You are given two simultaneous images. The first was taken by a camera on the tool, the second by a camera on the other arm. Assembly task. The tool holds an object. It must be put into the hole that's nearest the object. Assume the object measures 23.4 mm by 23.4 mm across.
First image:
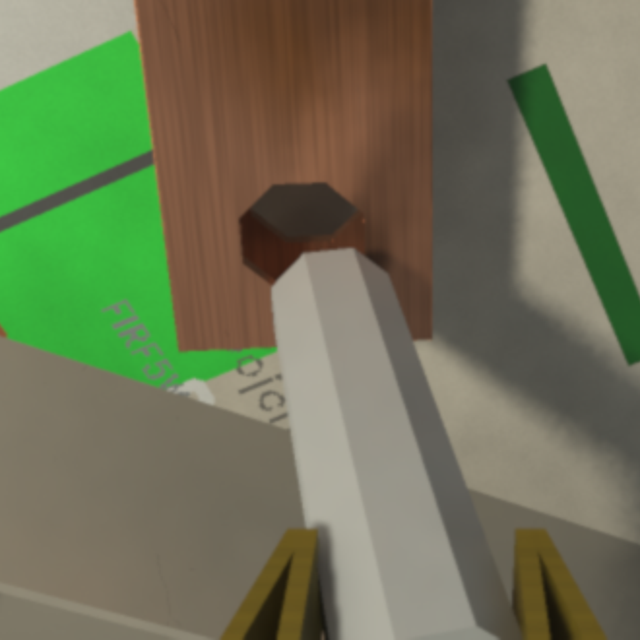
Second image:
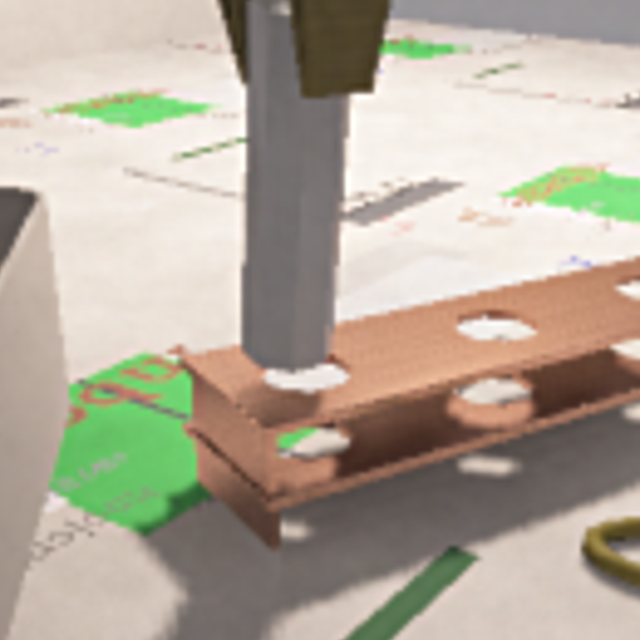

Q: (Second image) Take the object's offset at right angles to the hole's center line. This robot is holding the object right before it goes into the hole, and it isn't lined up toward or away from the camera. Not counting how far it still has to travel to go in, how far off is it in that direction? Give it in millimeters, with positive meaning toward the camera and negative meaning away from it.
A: +9.1 mm
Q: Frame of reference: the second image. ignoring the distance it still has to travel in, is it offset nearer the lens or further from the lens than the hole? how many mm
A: nearer the lens, 9.1 mm
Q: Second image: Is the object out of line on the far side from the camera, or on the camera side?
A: On the camera side, 9.1 mm.
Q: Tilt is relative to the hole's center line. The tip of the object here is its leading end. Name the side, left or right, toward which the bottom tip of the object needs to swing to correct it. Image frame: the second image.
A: right
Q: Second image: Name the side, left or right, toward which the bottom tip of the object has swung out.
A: left
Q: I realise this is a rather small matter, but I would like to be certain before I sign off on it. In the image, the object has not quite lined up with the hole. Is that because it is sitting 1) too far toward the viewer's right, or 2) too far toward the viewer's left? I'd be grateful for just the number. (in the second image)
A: 2
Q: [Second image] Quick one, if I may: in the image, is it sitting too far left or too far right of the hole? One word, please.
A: left
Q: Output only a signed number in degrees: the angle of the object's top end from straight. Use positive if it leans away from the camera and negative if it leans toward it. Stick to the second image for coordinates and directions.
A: -7
